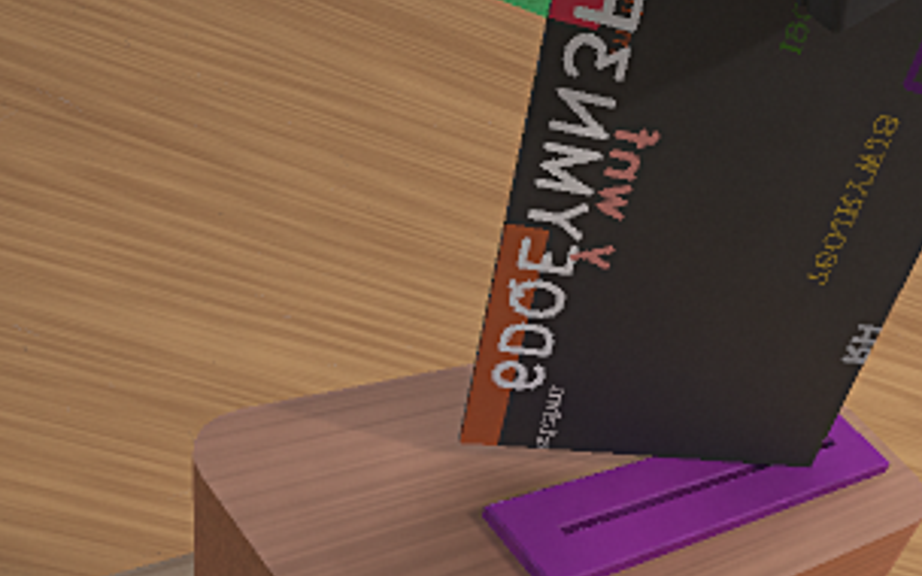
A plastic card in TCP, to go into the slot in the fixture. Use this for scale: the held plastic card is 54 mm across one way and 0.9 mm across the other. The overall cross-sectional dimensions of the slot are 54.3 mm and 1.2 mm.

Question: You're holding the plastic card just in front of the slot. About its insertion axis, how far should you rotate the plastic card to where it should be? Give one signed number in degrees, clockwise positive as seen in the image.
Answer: -24.3°
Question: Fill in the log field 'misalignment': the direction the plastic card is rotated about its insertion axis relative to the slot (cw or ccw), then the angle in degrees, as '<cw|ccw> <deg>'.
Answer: cw 24.3
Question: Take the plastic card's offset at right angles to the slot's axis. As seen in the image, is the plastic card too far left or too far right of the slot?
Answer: Too far left
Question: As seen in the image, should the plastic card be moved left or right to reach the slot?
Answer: Right
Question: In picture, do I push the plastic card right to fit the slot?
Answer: Yes
